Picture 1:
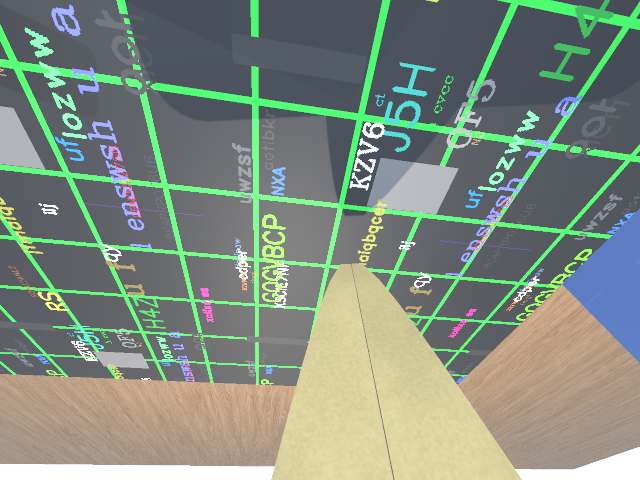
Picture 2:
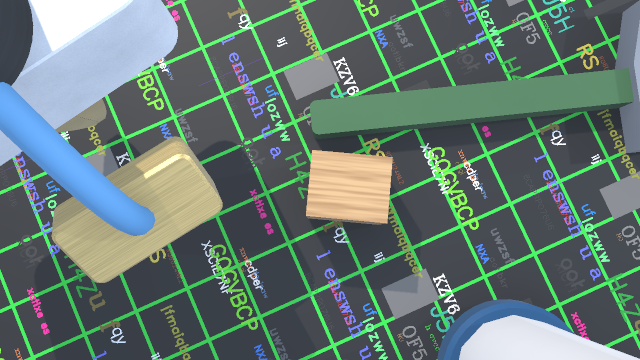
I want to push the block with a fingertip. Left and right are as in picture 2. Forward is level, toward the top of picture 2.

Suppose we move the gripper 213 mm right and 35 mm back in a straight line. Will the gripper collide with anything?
Yes.
